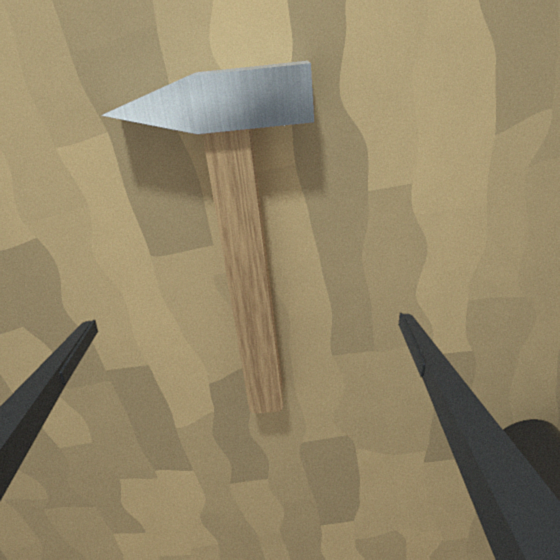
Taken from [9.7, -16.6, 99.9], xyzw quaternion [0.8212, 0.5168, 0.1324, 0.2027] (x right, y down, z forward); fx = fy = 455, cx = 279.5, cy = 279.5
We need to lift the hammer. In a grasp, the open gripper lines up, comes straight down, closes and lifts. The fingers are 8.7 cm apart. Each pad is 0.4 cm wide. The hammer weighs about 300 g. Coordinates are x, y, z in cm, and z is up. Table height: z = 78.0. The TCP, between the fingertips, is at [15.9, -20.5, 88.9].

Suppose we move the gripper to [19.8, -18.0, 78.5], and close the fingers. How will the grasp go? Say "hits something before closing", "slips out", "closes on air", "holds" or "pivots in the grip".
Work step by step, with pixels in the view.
Open fingertips: [252, 252] and [420, 248]
Their height above the table: 0.5 cm
Way in: a finger hits the hammer at [250, 259].
Answer: hits something before closing

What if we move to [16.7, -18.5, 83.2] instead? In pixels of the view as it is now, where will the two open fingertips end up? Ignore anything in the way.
[200, 243] and [418, 238]

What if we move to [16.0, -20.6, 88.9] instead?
[95, 330] and [394, 323]

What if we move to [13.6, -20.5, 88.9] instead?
[46, 261] and [371, 254]

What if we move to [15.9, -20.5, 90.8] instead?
[71, 366] and [416, 358]
